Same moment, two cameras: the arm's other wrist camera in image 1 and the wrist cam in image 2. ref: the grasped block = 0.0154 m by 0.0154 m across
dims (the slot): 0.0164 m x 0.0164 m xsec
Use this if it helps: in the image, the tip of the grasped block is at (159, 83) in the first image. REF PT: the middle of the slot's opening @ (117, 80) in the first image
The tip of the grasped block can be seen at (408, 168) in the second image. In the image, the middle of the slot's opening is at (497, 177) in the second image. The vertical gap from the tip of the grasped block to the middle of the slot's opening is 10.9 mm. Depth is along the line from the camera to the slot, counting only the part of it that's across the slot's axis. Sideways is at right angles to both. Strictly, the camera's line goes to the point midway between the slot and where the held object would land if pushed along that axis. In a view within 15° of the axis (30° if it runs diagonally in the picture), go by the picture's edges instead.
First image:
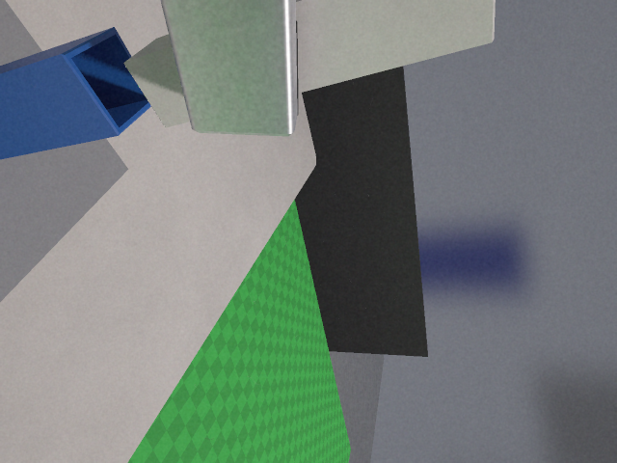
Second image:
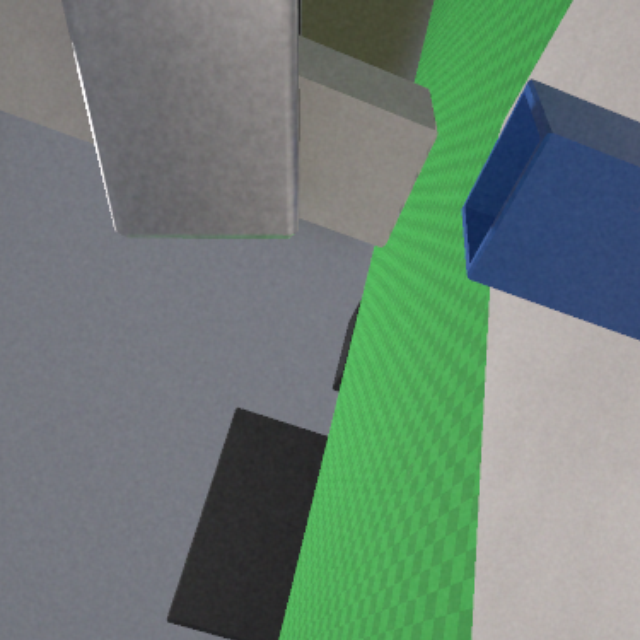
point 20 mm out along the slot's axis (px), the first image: (184, 62)
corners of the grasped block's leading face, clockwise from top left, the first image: (122, 63), (155, 38), (188, 99), (164, 128)
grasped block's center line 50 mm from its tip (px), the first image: (367, 18)
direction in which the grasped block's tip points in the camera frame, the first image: [-0.94, 0.12, 0.32]
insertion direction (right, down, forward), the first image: [-0.94, 0.06, 0.34]
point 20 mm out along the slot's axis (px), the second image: (349, 121)
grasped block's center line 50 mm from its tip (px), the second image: (10, 15)
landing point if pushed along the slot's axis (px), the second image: (486, 198)
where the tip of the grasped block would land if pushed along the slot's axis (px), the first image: (124, 92)

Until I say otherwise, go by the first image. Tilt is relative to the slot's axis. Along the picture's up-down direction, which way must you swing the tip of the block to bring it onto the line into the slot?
Upward

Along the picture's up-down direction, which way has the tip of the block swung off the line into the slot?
Downward

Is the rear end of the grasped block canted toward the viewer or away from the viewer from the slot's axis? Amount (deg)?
away, 2.5 degrees

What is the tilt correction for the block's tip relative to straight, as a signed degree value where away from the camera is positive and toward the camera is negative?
+2.5°
